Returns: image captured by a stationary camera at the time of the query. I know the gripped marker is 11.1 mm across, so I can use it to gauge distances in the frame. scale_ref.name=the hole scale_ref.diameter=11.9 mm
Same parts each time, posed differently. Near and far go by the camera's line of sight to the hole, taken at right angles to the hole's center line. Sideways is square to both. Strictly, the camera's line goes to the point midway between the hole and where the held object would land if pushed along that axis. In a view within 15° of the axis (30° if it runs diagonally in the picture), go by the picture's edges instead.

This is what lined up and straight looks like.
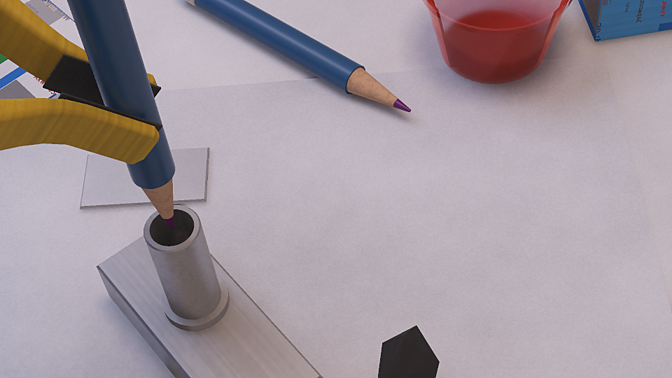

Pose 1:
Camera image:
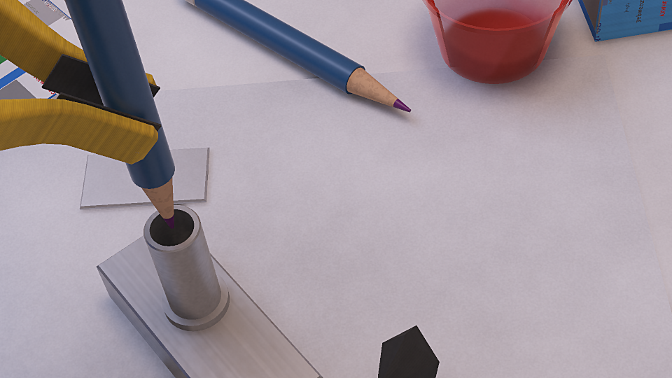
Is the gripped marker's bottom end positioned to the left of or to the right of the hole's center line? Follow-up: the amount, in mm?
0.1 mm right

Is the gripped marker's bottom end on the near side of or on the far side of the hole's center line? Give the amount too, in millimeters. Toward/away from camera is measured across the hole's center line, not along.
0.0 mm

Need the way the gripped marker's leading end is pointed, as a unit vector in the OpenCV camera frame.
[0.08, 0.60, 0.80]

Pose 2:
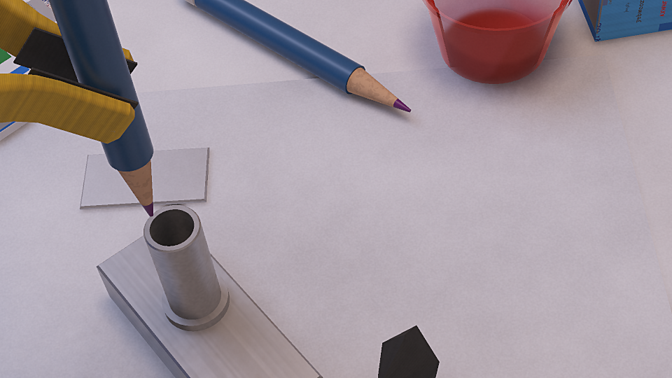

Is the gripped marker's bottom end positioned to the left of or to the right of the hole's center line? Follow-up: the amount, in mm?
3.9 mm left

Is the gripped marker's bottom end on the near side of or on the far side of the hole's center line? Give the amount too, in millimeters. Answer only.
2.7 mm to the near side

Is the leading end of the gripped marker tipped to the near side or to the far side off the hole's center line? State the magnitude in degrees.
1 degree to the near side

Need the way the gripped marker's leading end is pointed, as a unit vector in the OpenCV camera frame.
[0.07, 0.62, 0.78]

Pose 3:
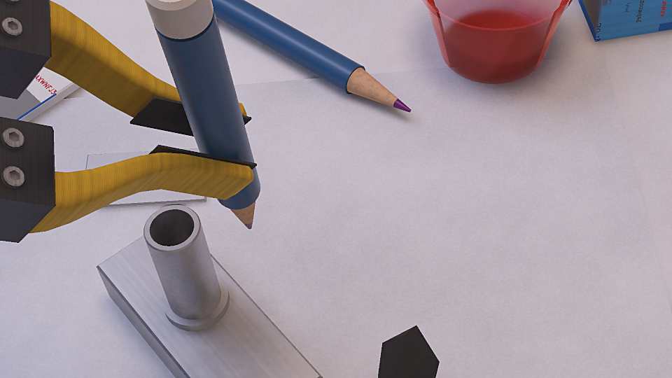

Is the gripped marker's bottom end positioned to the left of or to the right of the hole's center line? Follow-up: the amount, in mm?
19.5 mm right

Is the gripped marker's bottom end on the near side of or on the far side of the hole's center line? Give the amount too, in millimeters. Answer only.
8.6 mm to the near side

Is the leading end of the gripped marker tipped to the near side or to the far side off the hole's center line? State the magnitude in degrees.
12 degrees to the far side

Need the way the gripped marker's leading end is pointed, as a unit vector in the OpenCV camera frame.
[0.05, 0.42, 0.91]

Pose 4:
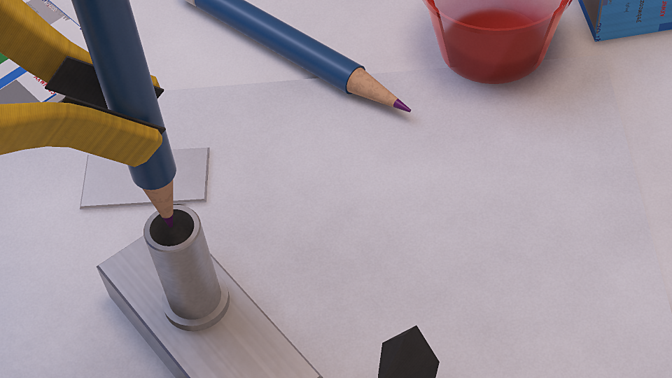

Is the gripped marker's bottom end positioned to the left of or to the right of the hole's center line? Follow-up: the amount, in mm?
0.1 mm left

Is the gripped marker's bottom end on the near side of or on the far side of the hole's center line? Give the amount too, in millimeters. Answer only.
0.1 mm to the far side

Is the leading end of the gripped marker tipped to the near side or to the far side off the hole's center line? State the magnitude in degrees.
2 degrees to the far side

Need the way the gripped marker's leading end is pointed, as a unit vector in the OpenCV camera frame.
[0.05, 0.58, 0.81]

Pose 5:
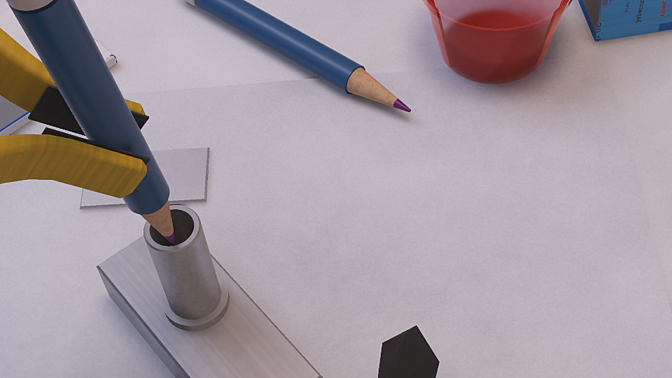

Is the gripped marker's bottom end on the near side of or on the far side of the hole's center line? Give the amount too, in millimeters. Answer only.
4.9 mm to the near side

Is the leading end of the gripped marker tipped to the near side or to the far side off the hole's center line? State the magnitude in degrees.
4 degrees to the far side

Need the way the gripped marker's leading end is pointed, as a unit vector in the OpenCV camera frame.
[0.14, 0.52, 0.84]

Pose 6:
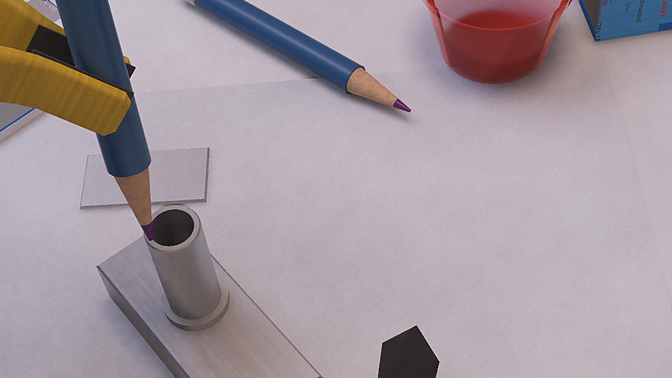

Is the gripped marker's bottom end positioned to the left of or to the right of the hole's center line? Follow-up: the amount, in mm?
6.2 mm left

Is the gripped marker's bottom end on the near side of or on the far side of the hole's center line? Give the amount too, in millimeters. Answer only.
4.5 mm to the near side

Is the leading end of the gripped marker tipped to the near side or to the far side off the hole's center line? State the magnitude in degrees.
16 degrees to the near side

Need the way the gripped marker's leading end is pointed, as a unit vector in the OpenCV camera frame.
[0.12, 0.79, 0.60]

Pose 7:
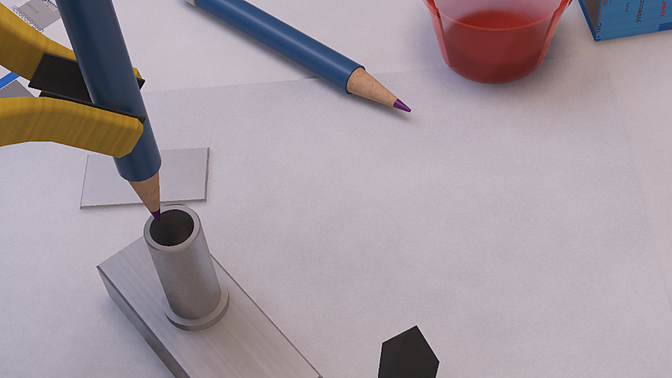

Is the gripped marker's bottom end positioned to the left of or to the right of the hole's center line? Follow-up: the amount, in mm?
2.7 mm left

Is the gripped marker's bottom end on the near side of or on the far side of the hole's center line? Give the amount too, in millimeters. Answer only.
3.7 mm to the far side

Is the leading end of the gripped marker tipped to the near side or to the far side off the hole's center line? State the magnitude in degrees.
0 degrees

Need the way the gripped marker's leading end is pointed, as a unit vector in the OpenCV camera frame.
[0.07, 0.60, 0.80]
